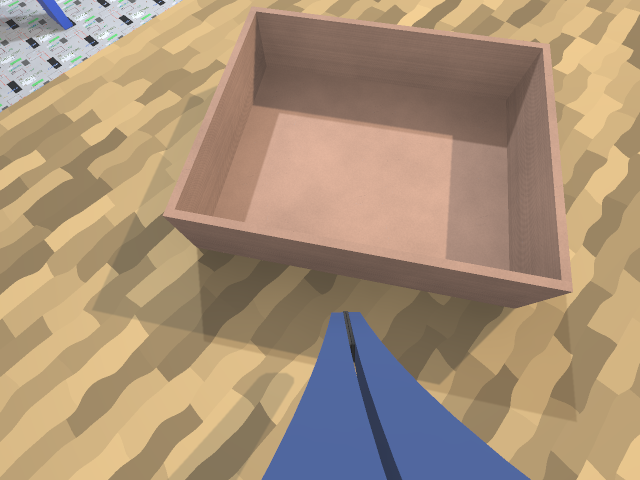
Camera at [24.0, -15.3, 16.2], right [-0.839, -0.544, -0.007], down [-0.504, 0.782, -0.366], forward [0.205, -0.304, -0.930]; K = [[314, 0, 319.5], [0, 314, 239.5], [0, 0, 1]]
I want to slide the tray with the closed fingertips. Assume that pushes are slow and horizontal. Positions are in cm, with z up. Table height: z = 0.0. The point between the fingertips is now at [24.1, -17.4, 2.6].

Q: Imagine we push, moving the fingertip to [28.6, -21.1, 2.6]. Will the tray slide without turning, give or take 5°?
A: No.

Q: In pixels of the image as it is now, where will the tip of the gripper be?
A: [305, 202]
